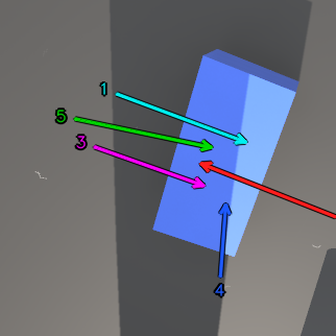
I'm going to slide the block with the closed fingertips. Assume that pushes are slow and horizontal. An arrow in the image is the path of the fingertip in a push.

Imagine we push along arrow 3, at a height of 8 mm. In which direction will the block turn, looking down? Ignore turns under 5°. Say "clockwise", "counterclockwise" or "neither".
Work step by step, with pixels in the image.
The push goes from (95, 147) to (203, 185).
In the image, it goes mostly right.
The center of mass is at (226, 155). Projected to the push's height, it's at (228, 151).
The push's line passes below the center of mass.
Pushing right, below the center of mass, turns it counterclockwise.
Answer: counterclockwise
